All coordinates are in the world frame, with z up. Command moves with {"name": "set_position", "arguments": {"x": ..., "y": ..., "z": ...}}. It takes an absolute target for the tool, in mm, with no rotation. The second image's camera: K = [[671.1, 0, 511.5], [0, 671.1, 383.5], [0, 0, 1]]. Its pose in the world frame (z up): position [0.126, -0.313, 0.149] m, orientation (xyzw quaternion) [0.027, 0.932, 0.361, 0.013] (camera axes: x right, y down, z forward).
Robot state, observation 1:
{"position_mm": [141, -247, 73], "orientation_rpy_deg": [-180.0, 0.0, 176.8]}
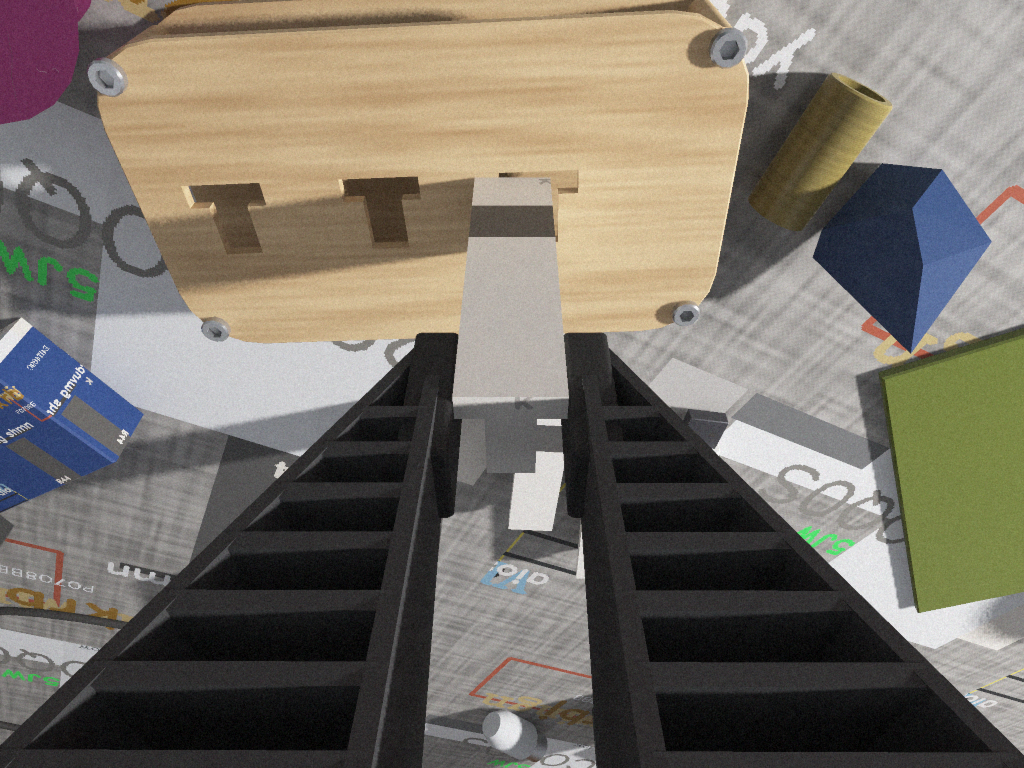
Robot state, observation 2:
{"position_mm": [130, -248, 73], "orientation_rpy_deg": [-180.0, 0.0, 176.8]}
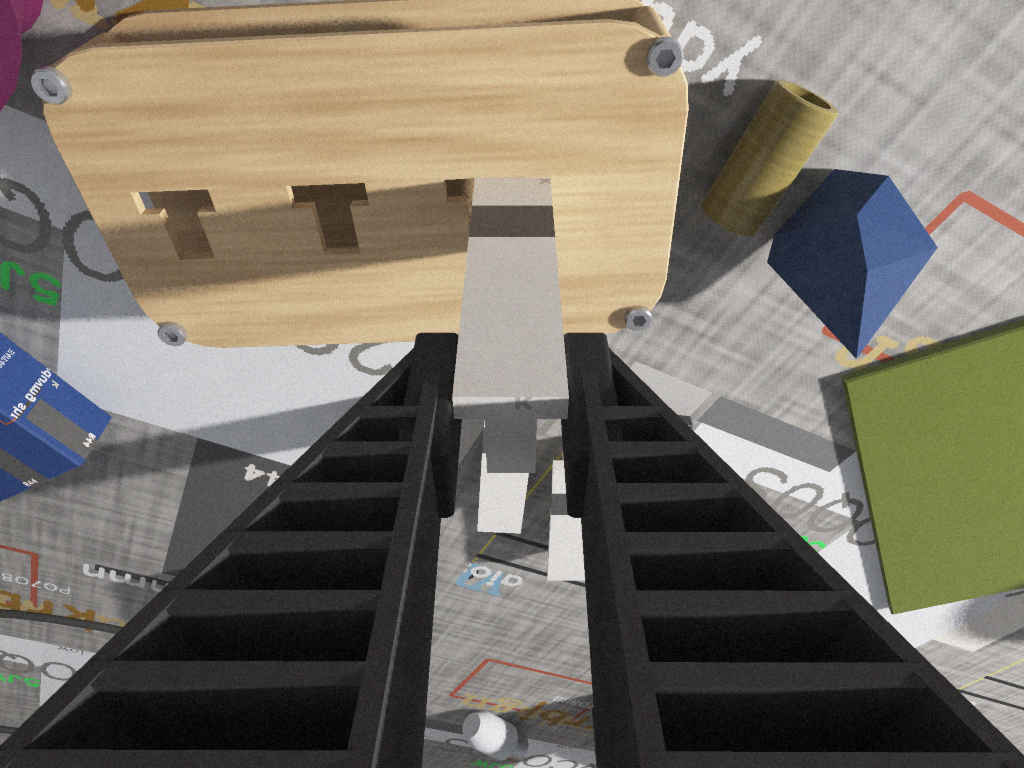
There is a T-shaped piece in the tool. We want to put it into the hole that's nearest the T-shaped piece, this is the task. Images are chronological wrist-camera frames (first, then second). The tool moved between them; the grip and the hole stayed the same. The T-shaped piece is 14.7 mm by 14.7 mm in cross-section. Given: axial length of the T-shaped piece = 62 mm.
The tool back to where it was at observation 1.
{"name": "set_position", "arguments": {"x": 141, "y": -247, "z": 73}}
